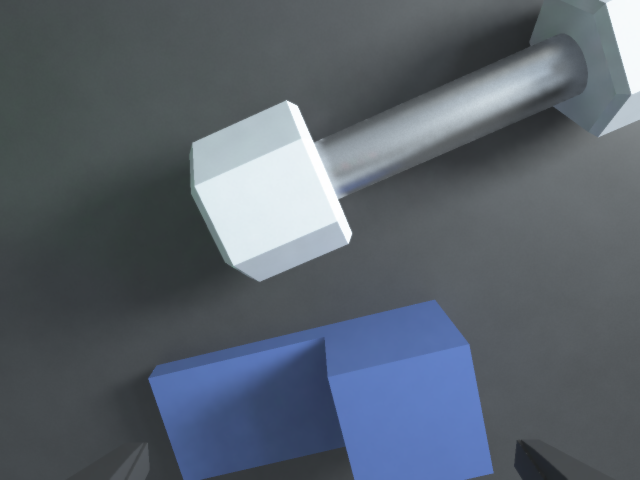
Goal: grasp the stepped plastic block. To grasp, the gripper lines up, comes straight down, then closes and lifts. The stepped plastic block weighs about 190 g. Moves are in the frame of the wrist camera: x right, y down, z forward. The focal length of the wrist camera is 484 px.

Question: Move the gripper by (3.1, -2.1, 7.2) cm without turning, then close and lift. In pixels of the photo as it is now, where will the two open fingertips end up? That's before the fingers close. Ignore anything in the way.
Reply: (285, 328) and (520, 327)

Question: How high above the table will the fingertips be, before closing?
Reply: 2.8 cm

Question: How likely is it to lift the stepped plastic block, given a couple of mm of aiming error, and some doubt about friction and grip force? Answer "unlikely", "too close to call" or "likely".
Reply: too close to call

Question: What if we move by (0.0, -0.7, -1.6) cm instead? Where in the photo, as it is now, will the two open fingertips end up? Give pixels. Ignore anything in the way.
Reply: (125, 457) and (541, 453)

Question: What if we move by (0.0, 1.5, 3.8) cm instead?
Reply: (187, 449) and (471, 447)
